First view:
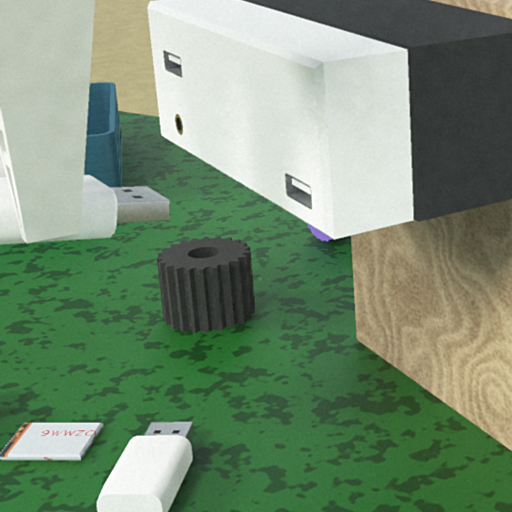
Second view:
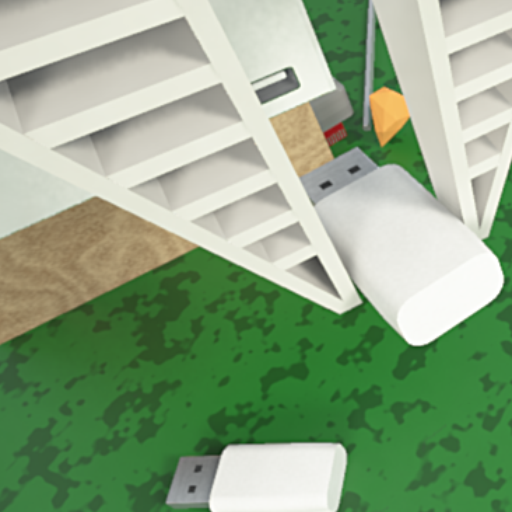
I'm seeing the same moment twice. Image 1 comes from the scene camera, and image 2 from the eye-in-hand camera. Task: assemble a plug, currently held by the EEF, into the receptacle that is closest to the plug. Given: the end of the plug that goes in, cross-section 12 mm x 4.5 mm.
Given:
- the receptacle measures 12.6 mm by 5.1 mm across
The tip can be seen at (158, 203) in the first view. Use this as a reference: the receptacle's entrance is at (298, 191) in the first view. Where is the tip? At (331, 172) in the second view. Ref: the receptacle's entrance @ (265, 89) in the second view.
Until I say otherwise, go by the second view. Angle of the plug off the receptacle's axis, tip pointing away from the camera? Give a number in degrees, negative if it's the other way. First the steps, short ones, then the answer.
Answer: If it were straight, the plug would be seen about 44° from end-on
It's seen about 35° from end-on
Its back end leans 44 - 35 = 9° towards the camera, so its tip points away from the camera
Answer: 9
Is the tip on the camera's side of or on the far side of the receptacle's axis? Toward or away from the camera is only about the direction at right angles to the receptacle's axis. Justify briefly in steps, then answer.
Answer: The second view: tip at (331, 172), receptacle at (265, 89)
The first view: tip at (158, 203), receptacle at (298, 191)
Let g be the gap along the axis, d the offset away from the second view's camera, and s the offset to the right in the second view
s ≈ 0.8 mm
In the second view it looks 16.6 mm out along the axis: 0.61 g + 0.79 d = 16.6
In the first view it looks 29.0 mm out along the axis: 0.91 g + 0.08 d - 0.4 s = 29.0
Solving: g = 32.6 mm, d = -4.1 mm
Answer: camera's side
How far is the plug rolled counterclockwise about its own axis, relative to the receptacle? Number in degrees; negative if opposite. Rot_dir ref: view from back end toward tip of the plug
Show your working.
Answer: Across its tip, its midline runs from (299, 189) to (361, 156)
Matched to the receptacle, that would run from (299, 189) to (361, 156)
So it's rolled about 0°
Answer: 0
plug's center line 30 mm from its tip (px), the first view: (10, 210)
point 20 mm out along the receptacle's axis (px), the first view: (214, 208)
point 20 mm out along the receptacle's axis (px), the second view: (307, 148)
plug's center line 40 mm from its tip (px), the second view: (450, 296)
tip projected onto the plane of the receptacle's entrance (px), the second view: (258, 73)
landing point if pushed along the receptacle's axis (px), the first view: (297, 174)
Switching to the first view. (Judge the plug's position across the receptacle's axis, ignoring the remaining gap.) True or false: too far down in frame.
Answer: False
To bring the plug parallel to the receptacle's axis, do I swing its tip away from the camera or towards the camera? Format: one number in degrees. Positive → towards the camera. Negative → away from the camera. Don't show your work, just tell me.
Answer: 6
